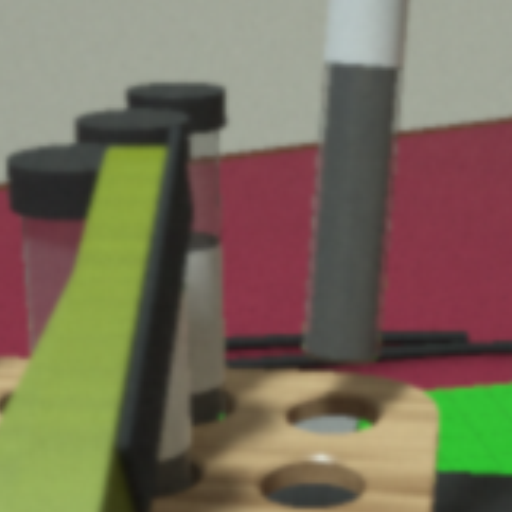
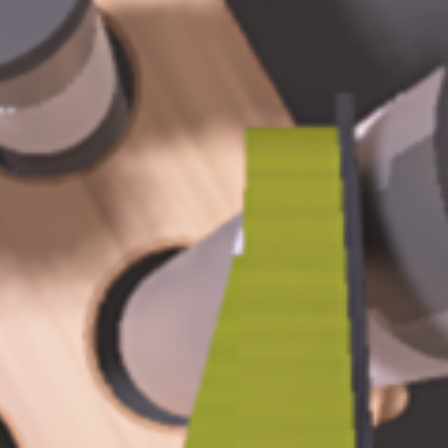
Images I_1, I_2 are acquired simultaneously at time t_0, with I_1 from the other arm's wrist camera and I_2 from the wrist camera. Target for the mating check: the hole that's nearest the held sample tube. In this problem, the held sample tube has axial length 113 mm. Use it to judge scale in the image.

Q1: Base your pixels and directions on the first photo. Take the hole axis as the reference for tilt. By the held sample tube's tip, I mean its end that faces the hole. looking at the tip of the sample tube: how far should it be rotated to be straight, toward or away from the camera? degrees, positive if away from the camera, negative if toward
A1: +10°
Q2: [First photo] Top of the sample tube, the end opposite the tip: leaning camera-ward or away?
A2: Away
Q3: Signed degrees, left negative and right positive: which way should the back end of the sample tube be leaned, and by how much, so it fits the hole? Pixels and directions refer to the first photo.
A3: -4°
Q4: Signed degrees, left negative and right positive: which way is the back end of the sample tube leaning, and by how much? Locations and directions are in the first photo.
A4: +4°
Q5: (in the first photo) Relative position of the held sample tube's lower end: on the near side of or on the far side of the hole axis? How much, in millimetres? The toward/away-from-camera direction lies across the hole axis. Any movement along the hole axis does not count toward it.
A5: Far side, 1.0 mm
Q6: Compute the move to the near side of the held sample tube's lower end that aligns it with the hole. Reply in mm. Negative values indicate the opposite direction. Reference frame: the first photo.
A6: 1.0
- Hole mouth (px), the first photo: (332, 412)
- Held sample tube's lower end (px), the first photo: (340, 356)
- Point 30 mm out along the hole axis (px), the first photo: (333, 266)
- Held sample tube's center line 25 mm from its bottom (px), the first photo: (351, 229)
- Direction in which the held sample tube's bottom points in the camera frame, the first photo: [-0.08, 0.99, 0.11]
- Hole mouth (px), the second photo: (182, 335)
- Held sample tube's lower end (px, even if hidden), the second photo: (198, 338)
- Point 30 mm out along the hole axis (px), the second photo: (176, 324)
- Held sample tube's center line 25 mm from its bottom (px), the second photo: (250, 316)
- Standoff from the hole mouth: 11.3 mm
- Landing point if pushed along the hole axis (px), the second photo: (199, 342)
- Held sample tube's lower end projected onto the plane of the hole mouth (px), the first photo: (340, 410)
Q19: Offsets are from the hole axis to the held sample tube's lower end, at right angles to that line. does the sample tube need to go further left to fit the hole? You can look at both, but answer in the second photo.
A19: yes
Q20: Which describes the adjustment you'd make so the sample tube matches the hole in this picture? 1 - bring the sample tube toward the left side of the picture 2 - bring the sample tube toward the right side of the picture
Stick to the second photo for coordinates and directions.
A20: 1
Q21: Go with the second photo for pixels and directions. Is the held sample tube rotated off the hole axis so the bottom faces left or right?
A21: Left
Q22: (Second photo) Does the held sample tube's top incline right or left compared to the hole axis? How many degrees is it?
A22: Right, 11°
